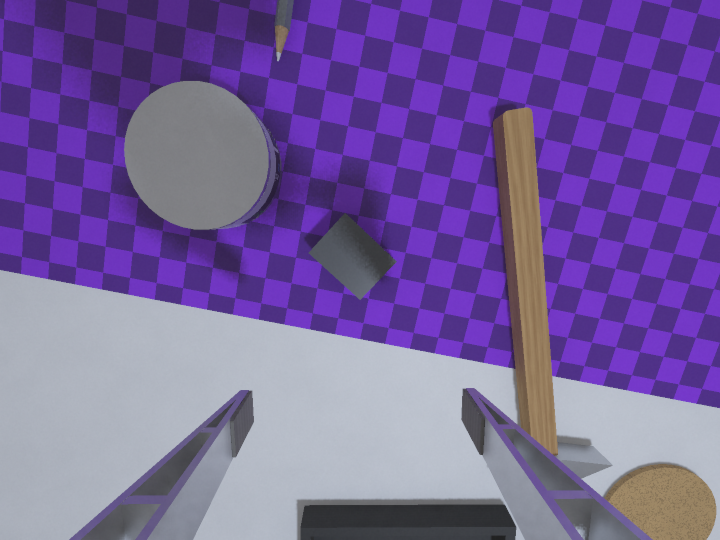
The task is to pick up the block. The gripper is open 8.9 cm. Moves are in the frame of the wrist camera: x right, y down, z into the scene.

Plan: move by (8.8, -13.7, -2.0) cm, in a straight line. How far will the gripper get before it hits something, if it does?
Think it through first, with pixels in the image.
Path of the gripper's tip: (357, 404) to (597, 54)
Height above the table: 10.9 cm to 10.9 cm
Nothing is in the way.
Answer: All the way
